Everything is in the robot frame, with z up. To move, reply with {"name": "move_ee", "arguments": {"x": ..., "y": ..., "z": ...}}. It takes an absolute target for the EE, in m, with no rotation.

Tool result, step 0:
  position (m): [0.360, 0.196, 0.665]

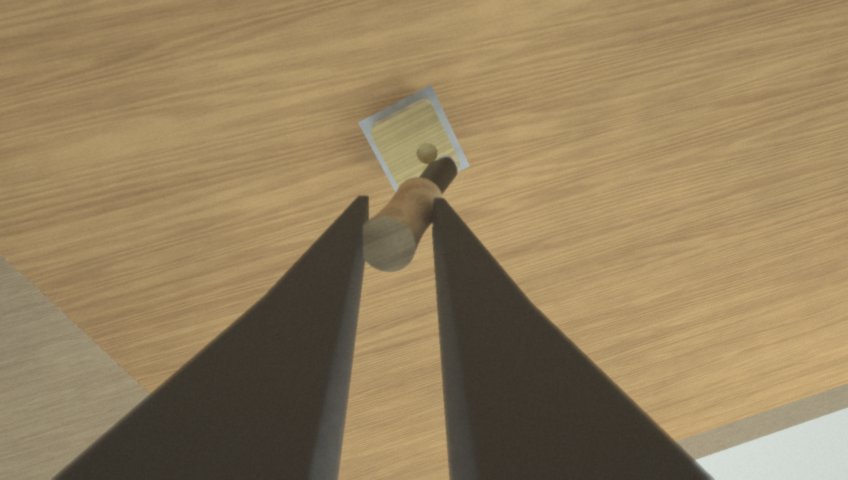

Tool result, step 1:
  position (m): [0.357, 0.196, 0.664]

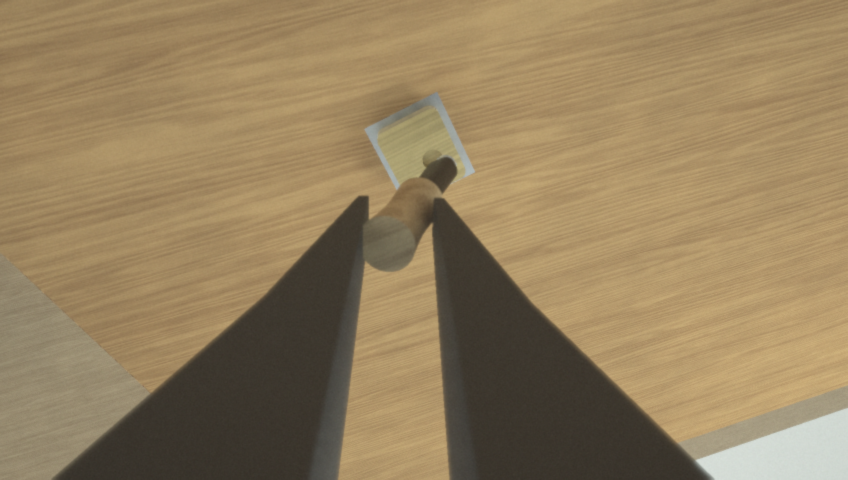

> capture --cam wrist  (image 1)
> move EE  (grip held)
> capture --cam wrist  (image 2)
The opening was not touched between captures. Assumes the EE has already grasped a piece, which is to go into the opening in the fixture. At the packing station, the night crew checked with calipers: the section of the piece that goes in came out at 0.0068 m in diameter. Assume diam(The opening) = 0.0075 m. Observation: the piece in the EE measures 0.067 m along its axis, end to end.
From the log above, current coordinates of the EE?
[0.357, 0.196, 0.664]

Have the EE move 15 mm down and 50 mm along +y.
{"name": "move_ee", "arguments": {"x": 0.357, "y": 0.246, "z": 0.649}}
